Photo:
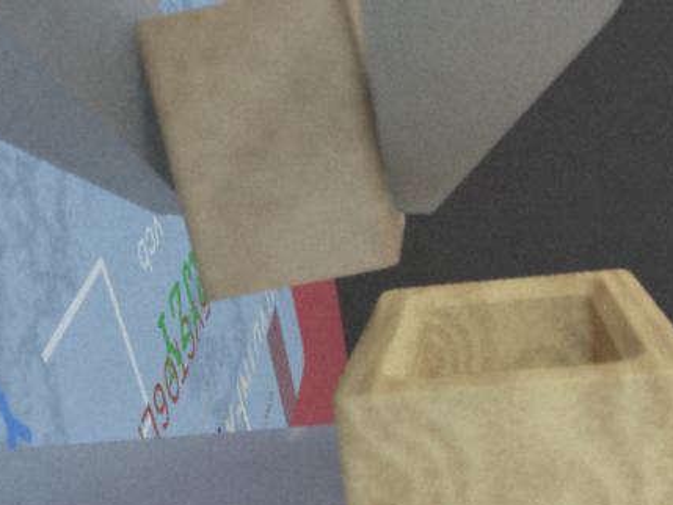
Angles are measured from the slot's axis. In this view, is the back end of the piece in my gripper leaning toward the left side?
Yes
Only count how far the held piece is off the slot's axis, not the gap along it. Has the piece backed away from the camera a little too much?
Yes
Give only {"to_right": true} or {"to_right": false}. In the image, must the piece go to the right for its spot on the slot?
{"to_right": true}
